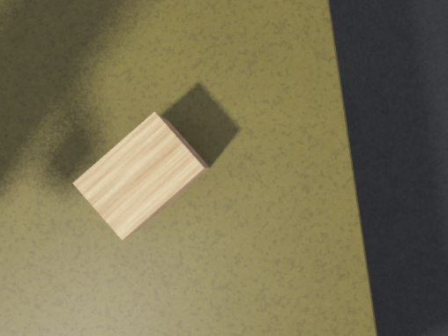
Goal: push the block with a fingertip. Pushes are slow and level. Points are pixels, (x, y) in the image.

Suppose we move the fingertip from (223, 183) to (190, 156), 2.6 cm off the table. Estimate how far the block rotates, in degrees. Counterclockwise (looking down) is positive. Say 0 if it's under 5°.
17
